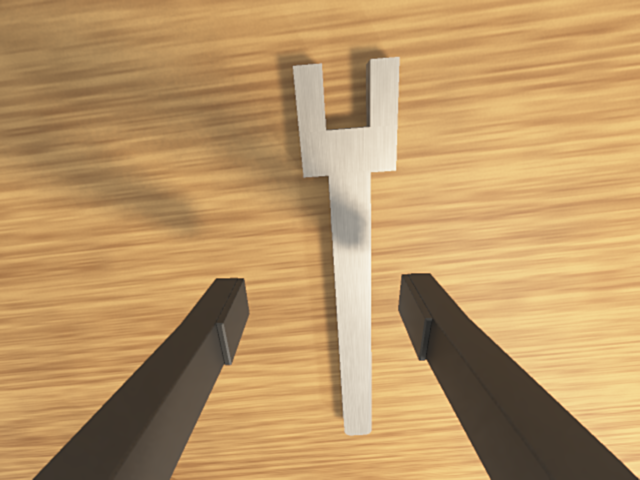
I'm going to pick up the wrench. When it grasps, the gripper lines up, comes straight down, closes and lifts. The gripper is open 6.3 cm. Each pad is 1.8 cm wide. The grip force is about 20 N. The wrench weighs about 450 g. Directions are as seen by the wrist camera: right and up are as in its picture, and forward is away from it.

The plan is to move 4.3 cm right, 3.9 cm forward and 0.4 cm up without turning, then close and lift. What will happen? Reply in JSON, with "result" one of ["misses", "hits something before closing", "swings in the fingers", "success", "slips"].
{"result": "hits something before closing"}

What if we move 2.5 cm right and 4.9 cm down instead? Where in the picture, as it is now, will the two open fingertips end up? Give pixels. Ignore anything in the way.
[307, 412] and [459, 409]

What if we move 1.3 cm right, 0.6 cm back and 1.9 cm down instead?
[276, 347] and [436, 344]

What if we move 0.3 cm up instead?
[247, 288] and [399, 284]

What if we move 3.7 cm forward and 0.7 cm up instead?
[265, 269] and [379, 266]

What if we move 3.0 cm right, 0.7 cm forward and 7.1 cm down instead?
[320, 453] and [463, 450]

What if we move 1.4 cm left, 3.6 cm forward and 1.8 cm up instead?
[238, 249] and [354, 246]

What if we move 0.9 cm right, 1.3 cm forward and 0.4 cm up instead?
[274, 281] and [410, 278]

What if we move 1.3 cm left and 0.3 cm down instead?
[215, 303] and [367, 300]
